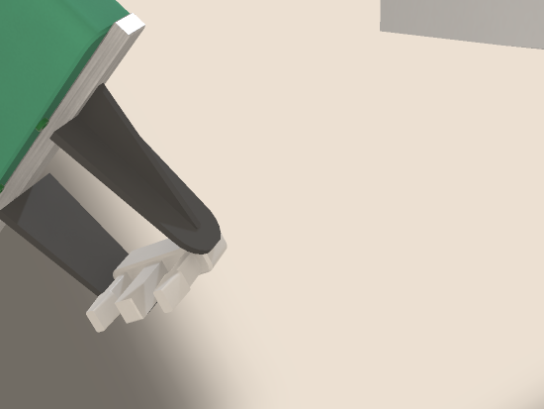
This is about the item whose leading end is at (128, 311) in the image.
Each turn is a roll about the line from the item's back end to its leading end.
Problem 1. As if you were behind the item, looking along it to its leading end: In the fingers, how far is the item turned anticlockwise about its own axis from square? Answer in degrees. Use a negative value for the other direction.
23

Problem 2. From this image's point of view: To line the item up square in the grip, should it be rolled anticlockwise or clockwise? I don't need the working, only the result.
anticlockwise

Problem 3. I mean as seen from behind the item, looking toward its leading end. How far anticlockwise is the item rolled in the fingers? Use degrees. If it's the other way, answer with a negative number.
23
